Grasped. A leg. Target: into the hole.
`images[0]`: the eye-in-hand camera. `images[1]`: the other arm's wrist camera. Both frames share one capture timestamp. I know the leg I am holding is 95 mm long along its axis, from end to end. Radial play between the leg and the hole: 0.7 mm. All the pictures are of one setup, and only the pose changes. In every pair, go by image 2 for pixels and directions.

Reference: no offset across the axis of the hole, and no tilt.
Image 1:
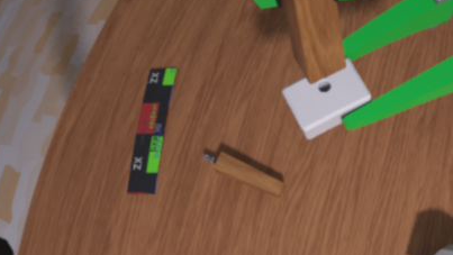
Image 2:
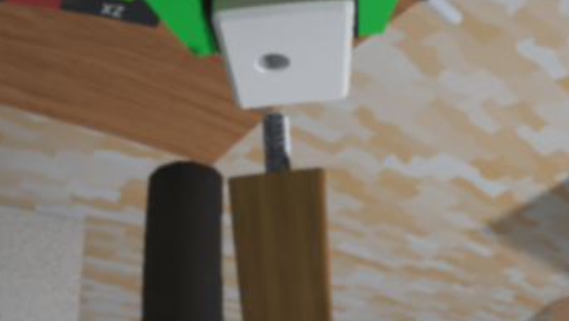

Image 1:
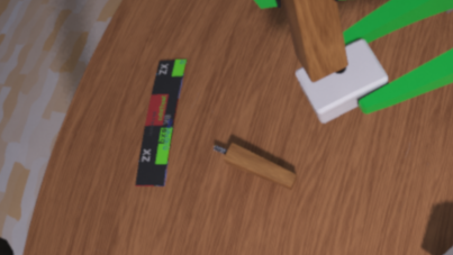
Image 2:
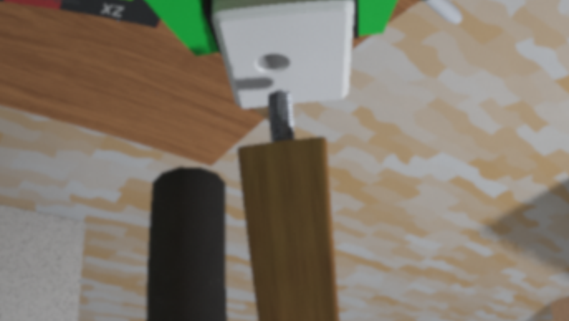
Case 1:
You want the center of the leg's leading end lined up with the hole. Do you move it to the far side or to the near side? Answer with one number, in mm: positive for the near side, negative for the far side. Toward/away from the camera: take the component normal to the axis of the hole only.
9

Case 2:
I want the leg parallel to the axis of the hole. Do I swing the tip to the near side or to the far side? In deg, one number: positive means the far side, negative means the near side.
0

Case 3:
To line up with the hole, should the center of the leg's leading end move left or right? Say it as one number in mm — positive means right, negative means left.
-1

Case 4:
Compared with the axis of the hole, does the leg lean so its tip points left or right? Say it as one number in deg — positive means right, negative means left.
-1
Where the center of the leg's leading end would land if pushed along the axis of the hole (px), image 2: [278, 82]

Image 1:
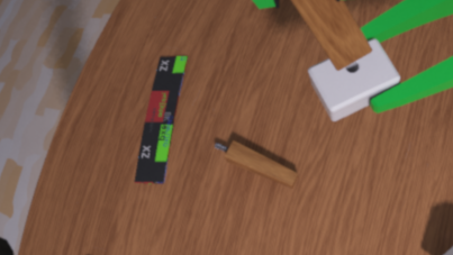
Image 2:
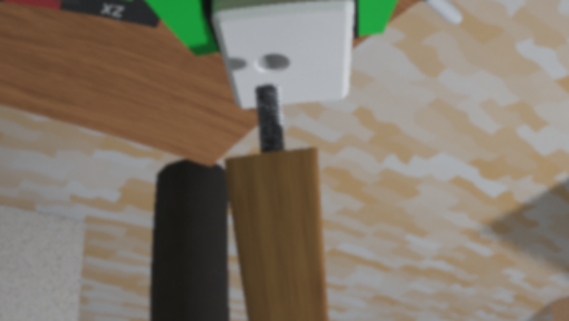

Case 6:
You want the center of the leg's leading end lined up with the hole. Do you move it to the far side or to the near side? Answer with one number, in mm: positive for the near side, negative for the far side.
-1

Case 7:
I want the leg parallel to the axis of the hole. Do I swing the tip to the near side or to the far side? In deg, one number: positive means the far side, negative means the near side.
13

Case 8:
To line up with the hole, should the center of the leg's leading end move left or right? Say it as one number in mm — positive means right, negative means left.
1

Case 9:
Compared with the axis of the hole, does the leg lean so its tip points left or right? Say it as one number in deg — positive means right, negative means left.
-2
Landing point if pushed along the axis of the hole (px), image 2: [266, 61]

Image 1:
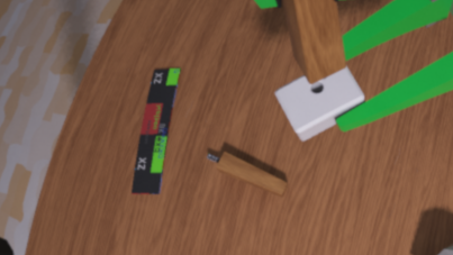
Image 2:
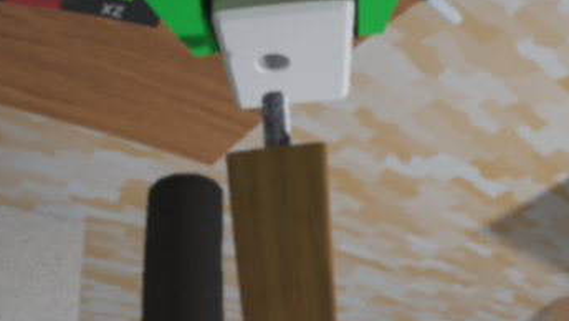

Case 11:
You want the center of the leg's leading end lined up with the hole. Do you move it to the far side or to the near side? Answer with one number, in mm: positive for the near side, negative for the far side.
-5

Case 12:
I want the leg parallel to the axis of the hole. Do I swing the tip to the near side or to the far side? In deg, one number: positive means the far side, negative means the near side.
-2

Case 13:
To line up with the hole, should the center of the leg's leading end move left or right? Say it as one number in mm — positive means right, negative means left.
0

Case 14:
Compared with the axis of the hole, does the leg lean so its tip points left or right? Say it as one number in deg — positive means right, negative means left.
0
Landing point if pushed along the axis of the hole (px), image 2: [272, 52]

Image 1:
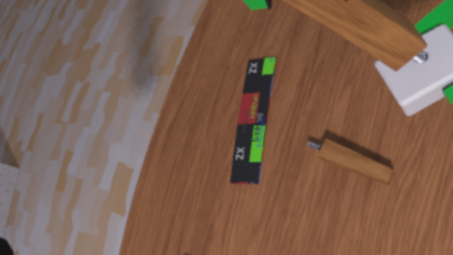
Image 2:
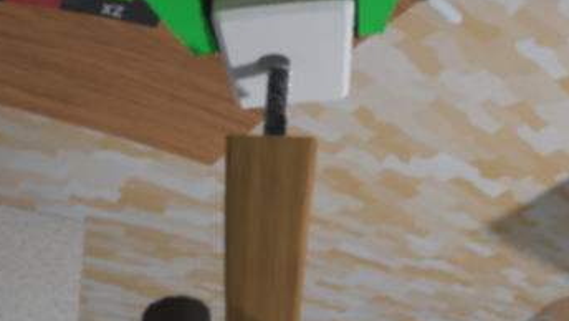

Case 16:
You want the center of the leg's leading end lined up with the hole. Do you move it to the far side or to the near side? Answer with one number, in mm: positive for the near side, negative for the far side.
1

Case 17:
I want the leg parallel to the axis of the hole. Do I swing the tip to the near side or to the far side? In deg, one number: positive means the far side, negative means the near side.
19

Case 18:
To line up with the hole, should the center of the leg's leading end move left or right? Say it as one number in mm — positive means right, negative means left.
-2

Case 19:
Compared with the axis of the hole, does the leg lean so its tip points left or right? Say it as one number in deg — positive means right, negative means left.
8
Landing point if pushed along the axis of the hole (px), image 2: [280, 64]
